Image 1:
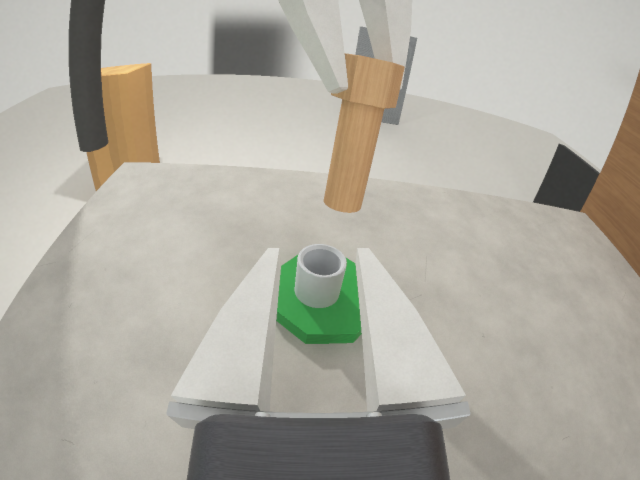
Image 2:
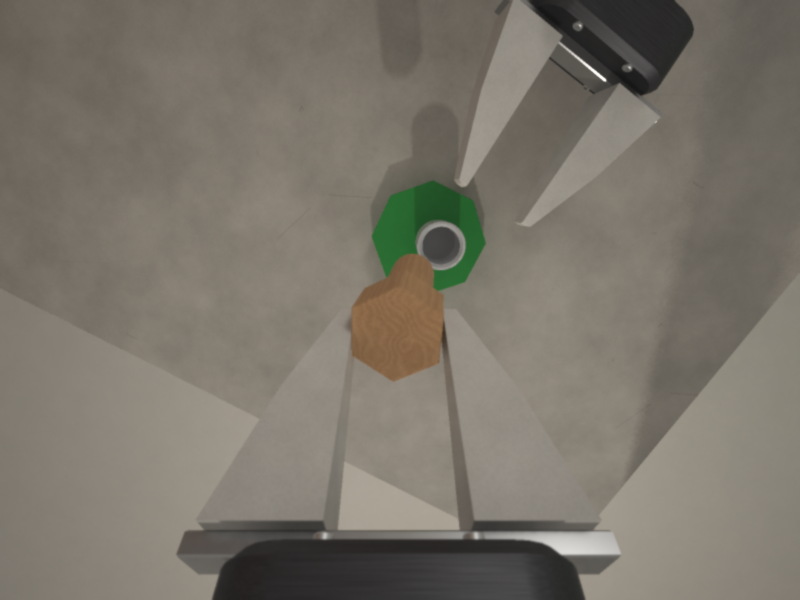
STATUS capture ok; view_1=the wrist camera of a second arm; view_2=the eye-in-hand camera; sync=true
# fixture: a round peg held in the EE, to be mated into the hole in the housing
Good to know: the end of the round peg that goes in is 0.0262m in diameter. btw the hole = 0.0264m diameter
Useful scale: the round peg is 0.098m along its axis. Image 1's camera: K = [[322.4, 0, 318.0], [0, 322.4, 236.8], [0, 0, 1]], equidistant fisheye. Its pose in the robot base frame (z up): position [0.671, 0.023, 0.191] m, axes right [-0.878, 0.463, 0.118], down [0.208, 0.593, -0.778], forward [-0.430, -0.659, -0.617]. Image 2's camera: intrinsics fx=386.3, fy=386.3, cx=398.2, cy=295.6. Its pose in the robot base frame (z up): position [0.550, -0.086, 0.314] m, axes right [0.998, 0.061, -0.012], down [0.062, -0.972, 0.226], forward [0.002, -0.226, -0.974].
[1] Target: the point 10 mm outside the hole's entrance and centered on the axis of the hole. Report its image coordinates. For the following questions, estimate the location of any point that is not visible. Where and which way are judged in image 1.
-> [324, 248]
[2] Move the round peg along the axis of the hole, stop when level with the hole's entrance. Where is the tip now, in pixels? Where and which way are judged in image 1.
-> [335, 239]
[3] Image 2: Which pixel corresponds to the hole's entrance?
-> [441, 246]
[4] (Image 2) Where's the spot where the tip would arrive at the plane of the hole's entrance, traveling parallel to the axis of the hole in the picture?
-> [411, 266]
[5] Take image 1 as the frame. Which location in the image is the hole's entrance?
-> [322, 259]
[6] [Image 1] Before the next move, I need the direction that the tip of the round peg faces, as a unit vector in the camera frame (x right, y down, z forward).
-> [-0.16, 0.84, 0.52]
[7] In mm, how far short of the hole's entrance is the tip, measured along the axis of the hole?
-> 32 mm
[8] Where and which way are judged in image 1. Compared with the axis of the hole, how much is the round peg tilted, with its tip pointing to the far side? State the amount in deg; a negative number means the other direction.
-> -7
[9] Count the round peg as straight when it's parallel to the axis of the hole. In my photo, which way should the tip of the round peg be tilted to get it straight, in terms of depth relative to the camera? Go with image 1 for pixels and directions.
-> Away from the camera
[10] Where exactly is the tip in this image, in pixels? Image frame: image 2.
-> [412, 274]
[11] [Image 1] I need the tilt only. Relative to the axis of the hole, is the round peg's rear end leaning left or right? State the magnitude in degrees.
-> 1° right
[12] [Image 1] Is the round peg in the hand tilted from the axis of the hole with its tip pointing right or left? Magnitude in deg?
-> 1° left
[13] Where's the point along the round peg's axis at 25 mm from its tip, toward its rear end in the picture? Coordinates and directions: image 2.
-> [409, 285]
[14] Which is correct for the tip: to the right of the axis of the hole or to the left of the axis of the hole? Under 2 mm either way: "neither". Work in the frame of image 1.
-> right
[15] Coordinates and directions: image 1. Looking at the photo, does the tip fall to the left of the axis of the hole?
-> no
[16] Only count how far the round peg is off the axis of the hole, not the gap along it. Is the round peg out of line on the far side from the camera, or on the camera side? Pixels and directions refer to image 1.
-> On the far side from the camera, 24 mm.
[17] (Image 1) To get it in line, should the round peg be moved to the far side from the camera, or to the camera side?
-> To the camera side, 24 mm.
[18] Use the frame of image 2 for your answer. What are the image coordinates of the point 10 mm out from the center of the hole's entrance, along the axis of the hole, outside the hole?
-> [442, 247]
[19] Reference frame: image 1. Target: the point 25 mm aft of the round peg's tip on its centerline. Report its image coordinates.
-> [349, 169]
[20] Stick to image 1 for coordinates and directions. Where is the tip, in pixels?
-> [342, 203]
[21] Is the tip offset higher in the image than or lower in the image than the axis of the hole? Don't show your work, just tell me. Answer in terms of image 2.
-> lower
